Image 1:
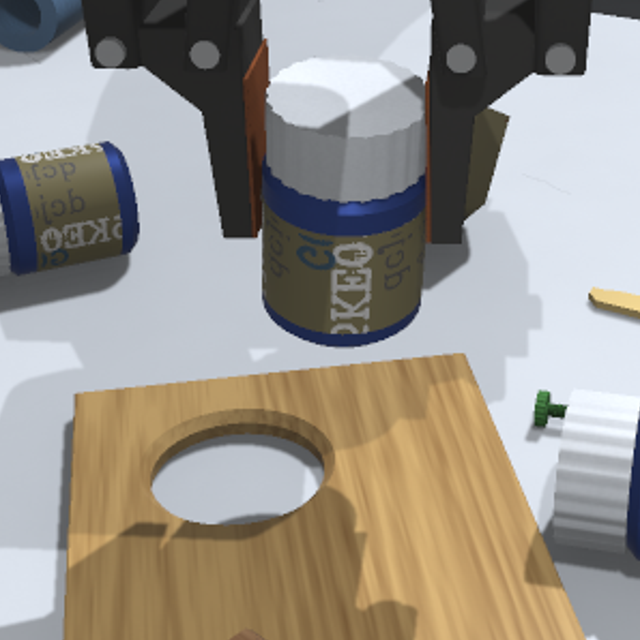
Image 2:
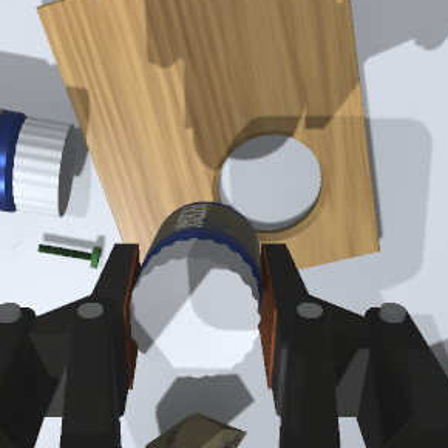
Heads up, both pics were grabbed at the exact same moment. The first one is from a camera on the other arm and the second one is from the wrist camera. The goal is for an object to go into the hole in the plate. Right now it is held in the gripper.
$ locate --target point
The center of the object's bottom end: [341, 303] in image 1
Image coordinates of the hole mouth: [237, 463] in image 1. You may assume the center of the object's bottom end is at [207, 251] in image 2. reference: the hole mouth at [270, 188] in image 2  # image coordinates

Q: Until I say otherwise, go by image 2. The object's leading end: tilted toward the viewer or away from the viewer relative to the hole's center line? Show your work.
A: Leading end at [207, 251]
30 mm back along its center line: [198, 294]
If it were straight, that would be at [208, 312]
The difference has a component of 18.2 px toward the viewer
At about 3.81 px/mm, that's 18.2 / 3.81 = 4.8 mm
Its back end leans asin(4.8 / 30) = 9° that way, so its leading end points away from the viewer
Answer: away

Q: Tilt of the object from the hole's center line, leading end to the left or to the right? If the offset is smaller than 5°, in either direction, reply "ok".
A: ok

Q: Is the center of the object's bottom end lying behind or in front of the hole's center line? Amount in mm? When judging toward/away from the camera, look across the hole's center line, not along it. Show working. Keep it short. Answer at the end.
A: Image 2: leading end at [207, 251], hole at [270, 188]
Image 1: leading end at [341, 303], hole at [237, 463]
Let g be the gap along the axis, d the offset away from image 2's camera, and s the offset to the right in image 2
s ≈ -20.4 mm
In image 2 it looks 11.1 mm out along the axis: 0.38 g + 0.92 d + 0.13 s = 11.1
In image 1 it looks 26.2 mm out along the axis: 0.82 g + 0.58 d + 0.04 s = 26.2
Solving: g = 31.6 mm, d = 1.9 mm
Answer: 1.9 mm behind

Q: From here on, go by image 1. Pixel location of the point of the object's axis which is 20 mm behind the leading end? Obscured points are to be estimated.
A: [344, 211]

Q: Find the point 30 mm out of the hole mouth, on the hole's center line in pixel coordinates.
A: [226, 323]

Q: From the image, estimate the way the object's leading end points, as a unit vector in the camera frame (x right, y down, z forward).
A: [-0.05, 0.83, 0.56]

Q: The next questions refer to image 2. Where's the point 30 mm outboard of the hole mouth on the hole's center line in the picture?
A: [282, 230]

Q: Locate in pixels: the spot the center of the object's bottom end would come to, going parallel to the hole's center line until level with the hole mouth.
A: [206, 204]

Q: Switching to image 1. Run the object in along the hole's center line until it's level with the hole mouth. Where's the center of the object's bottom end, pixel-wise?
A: [346, 451]

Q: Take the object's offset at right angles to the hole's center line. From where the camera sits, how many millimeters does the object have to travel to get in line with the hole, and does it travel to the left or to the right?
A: 20.5 mm, to the left

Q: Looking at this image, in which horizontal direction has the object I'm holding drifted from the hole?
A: To the right.

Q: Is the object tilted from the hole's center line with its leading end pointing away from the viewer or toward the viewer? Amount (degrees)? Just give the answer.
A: 9° away

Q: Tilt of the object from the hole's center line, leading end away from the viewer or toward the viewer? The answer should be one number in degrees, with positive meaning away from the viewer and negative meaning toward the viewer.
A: 9
